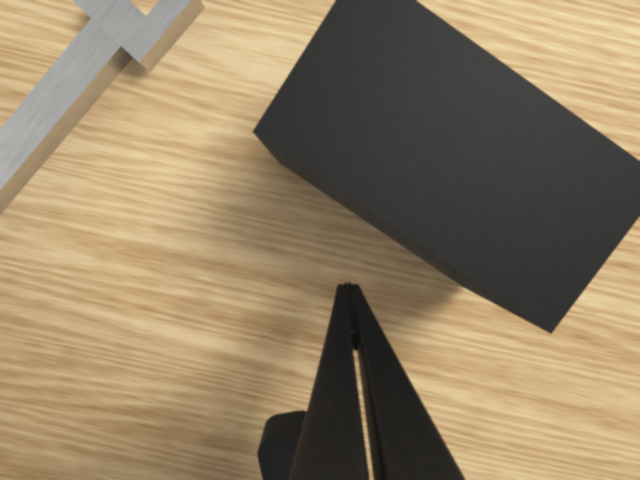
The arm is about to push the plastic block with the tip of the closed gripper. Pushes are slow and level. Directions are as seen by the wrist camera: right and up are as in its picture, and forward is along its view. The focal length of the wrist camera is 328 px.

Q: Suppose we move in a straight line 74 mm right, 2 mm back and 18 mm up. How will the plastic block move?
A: It slides, and turns counterclockwise by about 25° (seen from above).

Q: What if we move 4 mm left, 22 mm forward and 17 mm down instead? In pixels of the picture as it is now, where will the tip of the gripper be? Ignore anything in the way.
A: (334, 319)

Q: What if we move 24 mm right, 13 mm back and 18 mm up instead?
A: (417, 246)

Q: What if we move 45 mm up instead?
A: (347, 177)

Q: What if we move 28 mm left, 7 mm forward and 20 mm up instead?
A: (279, 240)

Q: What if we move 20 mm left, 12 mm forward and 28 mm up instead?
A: (299, 222)

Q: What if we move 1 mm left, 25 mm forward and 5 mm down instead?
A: (339, 292)
